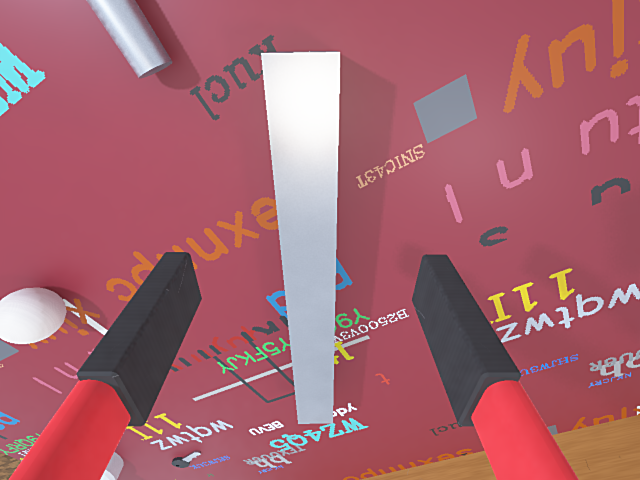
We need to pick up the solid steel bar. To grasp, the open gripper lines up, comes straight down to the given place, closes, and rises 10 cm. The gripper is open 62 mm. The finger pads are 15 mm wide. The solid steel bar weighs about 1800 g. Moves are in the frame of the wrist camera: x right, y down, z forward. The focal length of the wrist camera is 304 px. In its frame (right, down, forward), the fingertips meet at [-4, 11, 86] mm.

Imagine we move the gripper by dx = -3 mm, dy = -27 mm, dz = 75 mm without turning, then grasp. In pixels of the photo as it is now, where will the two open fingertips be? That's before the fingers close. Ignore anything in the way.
[249, 208] and [366, 209]

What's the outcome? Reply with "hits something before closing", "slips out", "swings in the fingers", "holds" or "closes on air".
swings in the fingers
